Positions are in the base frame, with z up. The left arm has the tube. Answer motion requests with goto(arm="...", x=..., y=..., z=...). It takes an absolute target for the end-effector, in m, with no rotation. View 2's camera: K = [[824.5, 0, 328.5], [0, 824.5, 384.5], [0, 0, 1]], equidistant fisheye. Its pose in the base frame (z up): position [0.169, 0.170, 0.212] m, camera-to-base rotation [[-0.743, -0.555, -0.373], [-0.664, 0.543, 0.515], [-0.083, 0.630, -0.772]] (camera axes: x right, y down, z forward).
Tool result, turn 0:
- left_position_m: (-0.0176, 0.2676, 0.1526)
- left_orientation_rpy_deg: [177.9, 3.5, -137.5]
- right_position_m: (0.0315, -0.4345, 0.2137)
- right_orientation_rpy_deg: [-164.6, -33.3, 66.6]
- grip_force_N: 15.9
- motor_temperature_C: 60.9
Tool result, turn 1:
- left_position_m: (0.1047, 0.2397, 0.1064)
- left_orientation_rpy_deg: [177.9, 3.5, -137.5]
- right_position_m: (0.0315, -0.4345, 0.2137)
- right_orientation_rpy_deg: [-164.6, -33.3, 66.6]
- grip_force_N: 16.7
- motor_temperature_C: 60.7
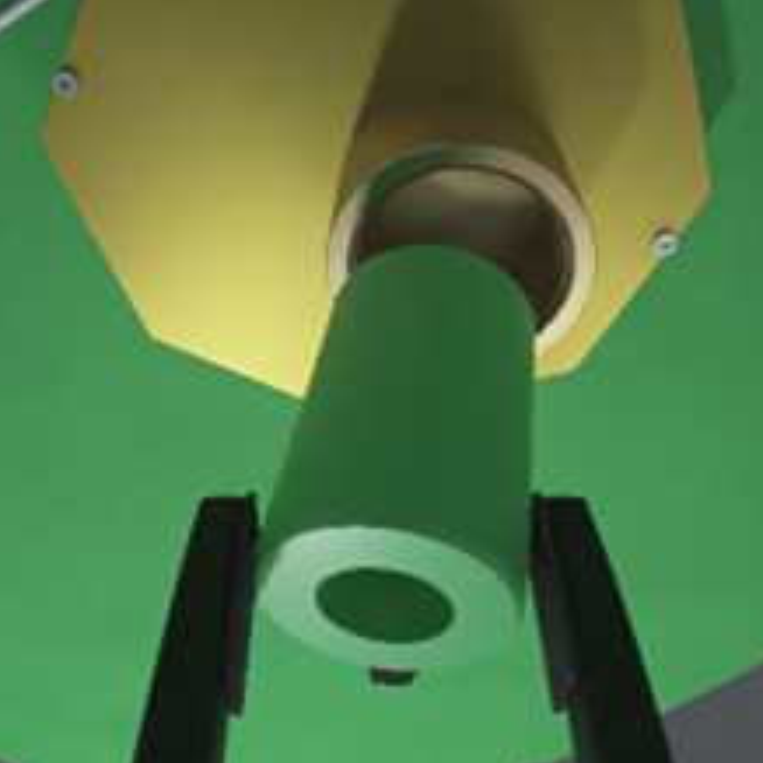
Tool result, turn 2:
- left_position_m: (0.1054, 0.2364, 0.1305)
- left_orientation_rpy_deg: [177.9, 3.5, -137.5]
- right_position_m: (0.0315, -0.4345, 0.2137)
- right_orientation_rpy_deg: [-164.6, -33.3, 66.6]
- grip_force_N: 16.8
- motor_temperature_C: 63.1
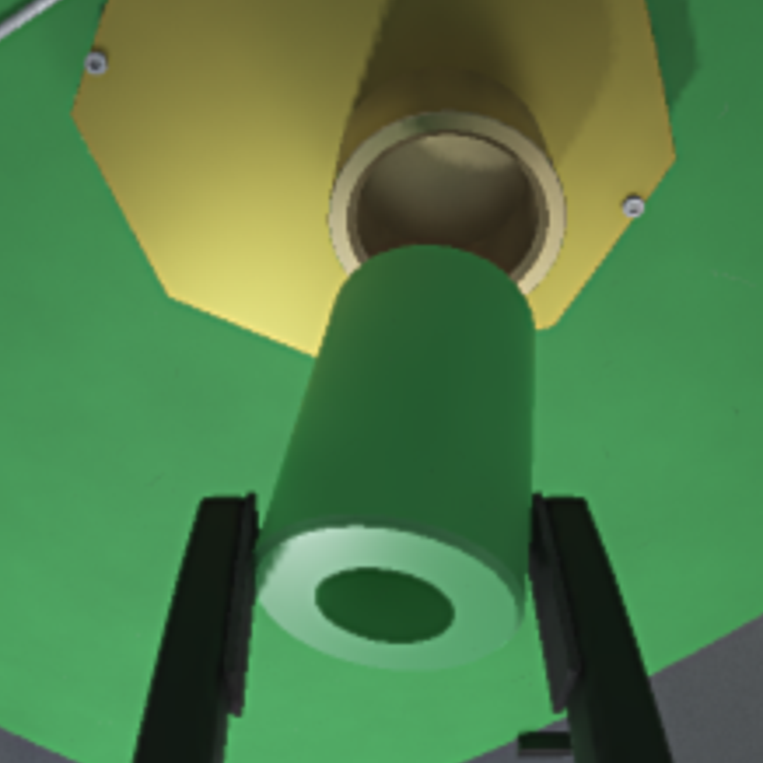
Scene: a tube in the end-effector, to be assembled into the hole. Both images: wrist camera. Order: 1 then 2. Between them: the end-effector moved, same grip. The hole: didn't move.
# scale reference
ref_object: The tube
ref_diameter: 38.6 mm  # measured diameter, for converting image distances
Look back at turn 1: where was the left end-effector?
(0.1047, 0.2397, 0.1064)
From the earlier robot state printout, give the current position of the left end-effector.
(0.1054, 0.2364, 0.1305)
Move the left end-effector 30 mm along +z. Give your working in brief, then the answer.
Now at (0.1054, 0.2364, 0.1305)
Move by (0.0000, 0.0000, 0.0300)
x: 0.1054 + 0.0000 = 0.1054
y: 0.2364 + 0.0000 = 0.2364
z: 0.1305 + 0.0300 = 0.1605
=> goto(arm="left", x=0.1054, y=0.2364, z=0.1605)
